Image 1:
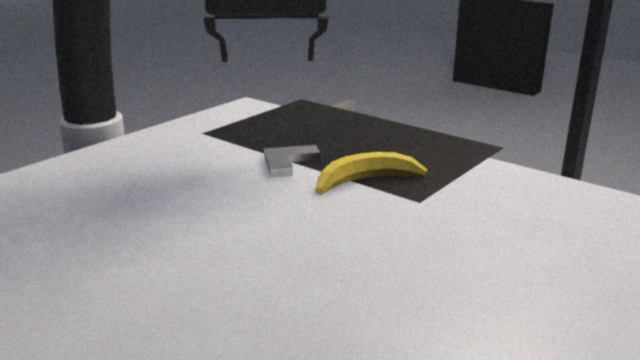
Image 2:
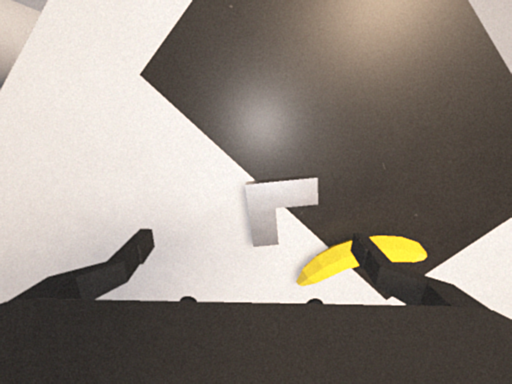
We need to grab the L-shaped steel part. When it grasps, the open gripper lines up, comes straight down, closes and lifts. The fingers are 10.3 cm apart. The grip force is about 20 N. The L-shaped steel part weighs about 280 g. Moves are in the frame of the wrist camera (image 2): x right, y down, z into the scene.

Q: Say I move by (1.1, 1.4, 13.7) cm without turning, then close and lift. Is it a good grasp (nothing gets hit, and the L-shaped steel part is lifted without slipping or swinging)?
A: Yes.

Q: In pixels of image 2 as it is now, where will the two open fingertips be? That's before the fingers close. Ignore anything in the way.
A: (216, 227) and (311, 229)
